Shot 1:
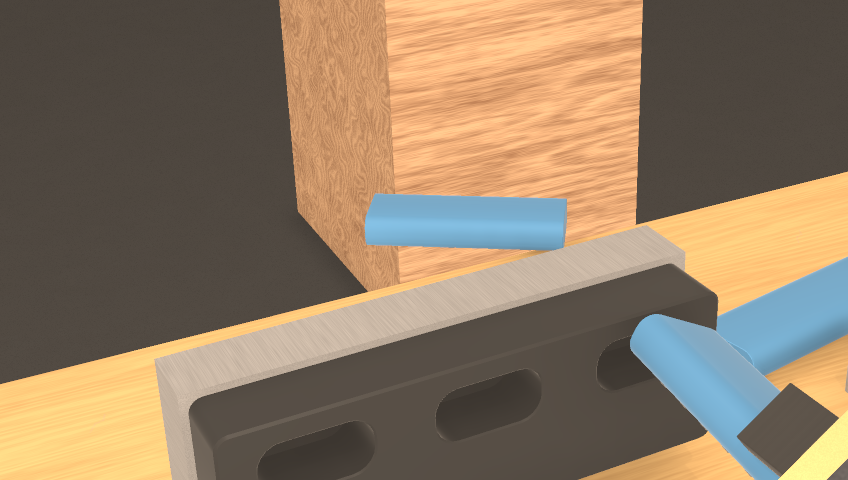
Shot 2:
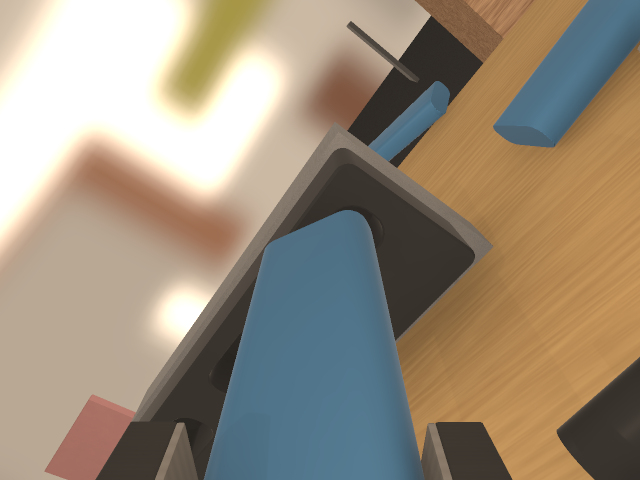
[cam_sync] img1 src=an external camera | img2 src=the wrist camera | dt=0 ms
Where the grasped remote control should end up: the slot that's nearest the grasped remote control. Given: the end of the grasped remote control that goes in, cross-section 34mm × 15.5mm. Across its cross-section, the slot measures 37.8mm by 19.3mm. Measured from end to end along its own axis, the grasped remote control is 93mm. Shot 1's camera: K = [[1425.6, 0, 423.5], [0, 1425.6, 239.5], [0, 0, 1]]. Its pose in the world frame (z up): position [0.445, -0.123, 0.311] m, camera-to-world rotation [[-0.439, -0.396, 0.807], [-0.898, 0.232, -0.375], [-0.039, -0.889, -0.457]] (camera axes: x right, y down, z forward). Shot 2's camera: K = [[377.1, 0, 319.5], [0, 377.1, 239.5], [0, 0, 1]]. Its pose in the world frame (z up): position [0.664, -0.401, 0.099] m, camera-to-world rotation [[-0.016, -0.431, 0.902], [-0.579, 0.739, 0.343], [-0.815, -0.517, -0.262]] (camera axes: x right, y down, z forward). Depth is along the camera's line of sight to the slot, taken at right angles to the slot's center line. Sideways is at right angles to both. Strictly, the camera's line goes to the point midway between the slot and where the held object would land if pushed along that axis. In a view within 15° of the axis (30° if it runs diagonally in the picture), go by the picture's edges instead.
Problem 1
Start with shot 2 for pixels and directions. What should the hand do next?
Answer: Tilt the grasped remote control's back end 2° to the right and 5° toward the viewer, pivoting on its tip. Roll it 28° anticlockwise, as seen from its back end. Shift the grasped remote control 5.6 mm to the right and 9.2 mm away from the viewer. Then slide it straight in.
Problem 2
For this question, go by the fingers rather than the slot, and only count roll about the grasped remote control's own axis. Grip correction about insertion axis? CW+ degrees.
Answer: +27°
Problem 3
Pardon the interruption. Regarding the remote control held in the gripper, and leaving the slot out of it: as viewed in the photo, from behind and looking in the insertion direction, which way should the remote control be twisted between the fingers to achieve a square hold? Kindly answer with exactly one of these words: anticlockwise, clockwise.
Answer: clockwise
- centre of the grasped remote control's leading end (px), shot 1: x=674, y=341
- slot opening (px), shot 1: x=646, y=357
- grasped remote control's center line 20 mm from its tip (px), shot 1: x=707, y=373
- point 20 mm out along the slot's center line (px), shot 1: x=682, y=386
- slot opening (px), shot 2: x=335, y=256
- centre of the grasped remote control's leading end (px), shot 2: x=317, y=246
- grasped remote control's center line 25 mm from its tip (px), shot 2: x=315, y=299
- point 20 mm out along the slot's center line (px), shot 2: x=338, y=288
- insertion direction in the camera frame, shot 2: [-0.02, -0.43, 0.90]
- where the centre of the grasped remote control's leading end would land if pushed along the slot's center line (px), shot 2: x=316, y=232
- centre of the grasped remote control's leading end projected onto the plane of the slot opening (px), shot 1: x=656, y=327
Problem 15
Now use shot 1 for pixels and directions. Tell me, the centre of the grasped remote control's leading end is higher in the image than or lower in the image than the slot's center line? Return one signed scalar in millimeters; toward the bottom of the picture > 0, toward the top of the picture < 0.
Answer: -9.6
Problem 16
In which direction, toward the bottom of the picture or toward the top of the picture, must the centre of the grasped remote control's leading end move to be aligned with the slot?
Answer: down
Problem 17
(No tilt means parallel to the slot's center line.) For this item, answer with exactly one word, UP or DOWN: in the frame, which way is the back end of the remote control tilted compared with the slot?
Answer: DOWN
